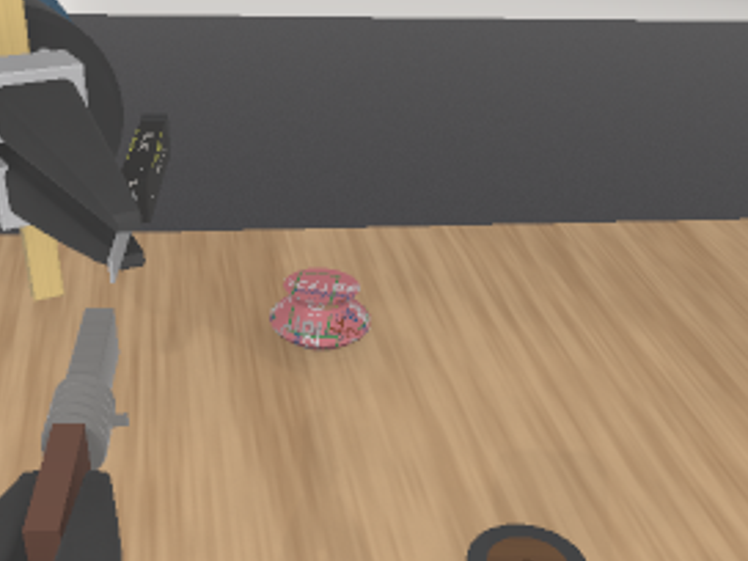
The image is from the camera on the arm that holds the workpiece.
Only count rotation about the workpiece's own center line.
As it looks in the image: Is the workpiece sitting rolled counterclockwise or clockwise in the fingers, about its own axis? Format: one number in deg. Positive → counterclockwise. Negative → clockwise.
0
